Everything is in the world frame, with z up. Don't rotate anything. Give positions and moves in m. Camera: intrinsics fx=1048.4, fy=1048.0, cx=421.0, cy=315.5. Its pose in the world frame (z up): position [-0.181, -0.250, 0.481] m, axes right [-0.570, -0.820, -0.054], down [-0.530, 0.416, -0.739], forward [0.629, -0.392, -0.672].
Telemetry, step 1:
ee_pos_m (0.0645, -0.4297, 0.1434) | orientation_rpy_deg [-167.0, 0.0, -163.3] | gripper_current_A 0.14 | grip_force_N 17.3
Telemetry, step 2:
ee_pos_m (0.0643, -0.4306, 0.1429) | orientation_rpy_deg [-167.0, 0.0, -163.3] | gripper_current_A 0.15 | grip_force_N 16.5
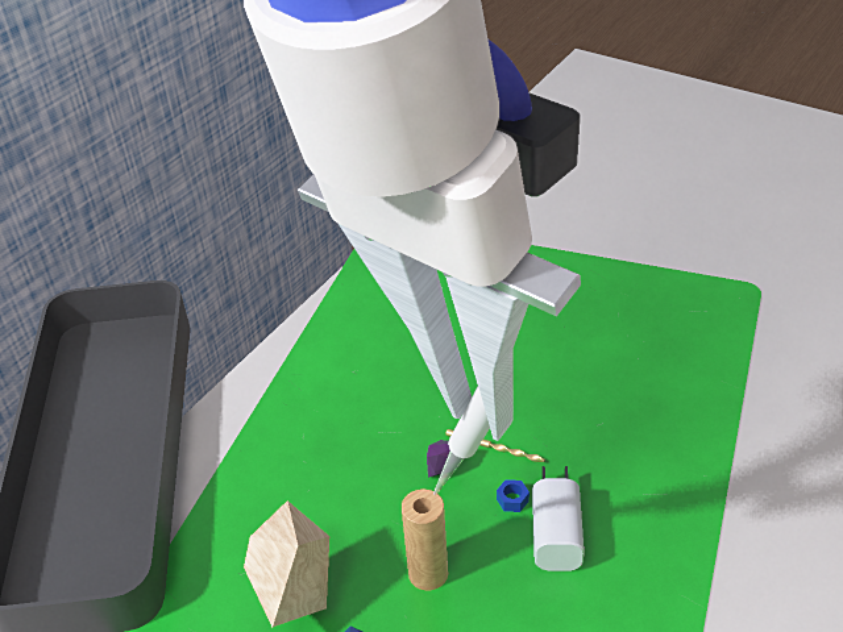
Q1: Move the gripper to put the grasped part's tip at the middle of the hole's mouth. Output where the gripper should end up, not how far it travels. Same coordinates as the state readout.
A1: (0.0654, -0.4236, 0.1380)
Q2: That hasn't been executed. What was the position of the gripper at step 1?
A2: (0.0645, -0.4297, 0.1434)
